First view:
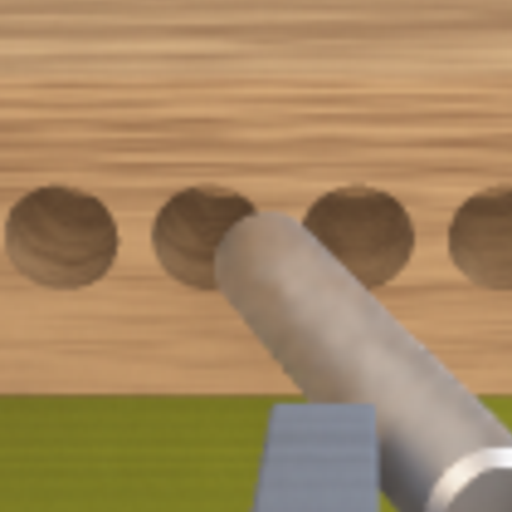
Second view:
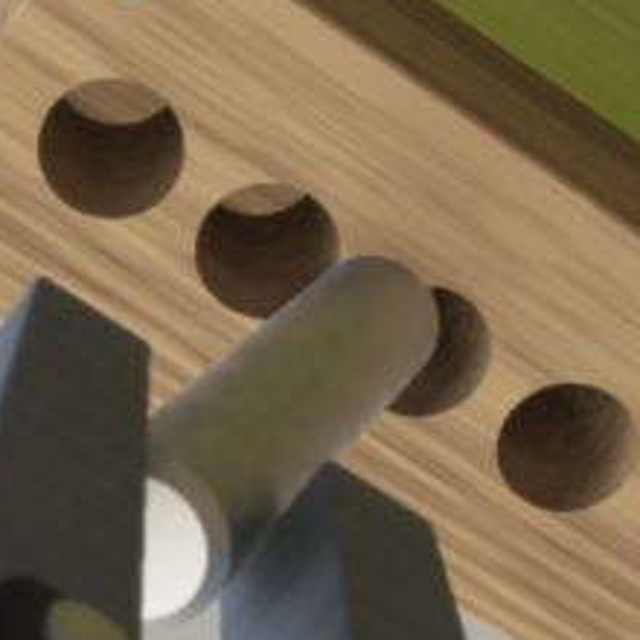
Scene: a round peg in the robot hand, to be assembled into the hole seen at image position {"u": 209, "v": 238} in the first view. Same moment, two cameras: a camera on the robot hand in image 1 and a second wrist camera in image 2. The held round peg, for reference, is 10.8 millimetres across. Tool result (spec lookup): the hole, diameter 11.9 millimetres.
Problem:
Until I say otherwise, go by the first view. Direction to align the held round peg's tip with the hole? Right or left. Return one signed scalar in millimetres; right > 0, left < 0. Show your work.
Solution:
Tip at [261, 258], hole at [209, 238]
Gap along the axis ≈ 2.5 mm
Pushed straight in, it lands at [262, 248]
Its miss has a component of 53.8 px right
Scale that way ≈ 9.63 px/mm
Offset = 53.8 / 9.63 = 5.6 mm
So: -5.6

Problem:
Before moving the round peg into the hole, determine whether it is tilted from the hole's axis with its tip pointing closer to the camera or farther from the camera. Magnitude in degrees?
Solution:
7° farther
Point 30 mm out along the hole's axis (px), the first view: [187, 376]
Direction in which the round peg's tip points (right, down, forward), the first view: [-0.34, -0.28, 0.90]
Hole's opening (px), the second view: [419, 351]
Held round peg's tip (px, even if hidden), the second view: [376, 317]
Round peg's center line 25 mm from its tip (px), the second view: [292, 397]
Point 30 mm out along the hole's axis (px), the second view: [461, 519]
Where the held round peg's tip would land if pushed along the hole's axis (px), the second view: [373, 306]
